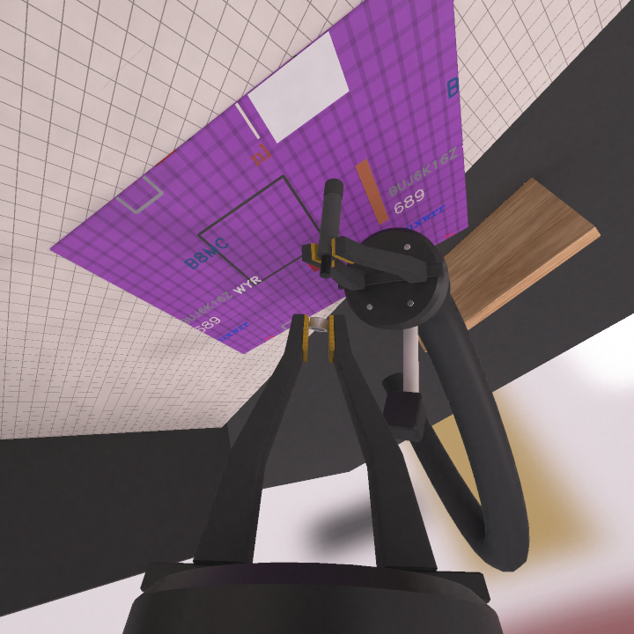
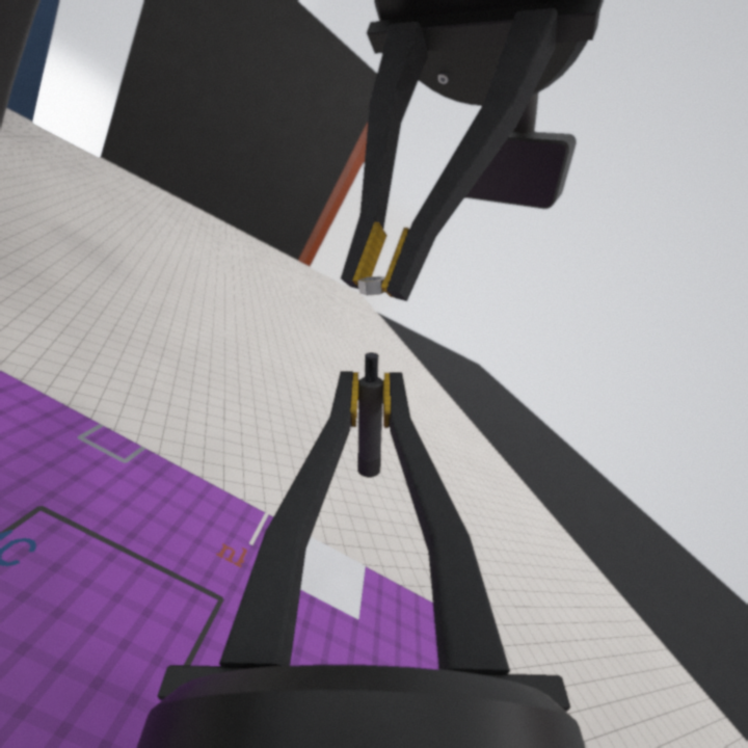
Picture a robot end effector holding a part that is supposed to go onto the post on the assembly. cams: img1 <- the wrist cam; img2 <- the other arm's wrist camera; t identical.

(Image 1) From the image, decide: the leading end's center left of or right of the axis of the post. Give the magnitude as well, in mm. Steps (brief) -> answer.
Leading end at [319, 319], post at [324, 276]
Gap along the axis ≈ 24.7 mm
Pushed straight on, it lands at [324, 275]
Its miss has a component of 0.7 px left
Scale that way ≈ 1.88 px/mm
Offset = 0.7 / 1.88 = 0.4 mm
=> 0.4 mm left

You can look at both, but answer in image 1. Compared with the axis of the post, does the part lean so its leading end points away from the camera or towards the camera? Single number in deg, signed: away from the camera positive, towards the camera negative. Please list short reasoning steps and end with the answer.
Leading end at [319, 319]
10 mm back along its center line: [315, 338]
If it were straight, that would be at [317, 338]
The difference has a component of 0.2 px away from the camera
At about 0.47 px/mm, that's 0.2 / 0.47 = 0.4 mm
Its tail end leans asin(0.4 / 10) = 2° that way, so its leading end points towards the camera
=> -2
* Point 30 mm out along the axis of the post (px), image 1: [319, 330]
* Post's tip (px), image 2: [371, 354]
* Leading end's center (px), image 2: [374, 292]
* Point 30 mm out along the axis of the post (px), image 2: [373, 278]
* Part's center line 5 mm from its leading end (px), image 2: [372, 279]
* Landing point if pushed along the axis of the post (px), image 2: [372, 353]
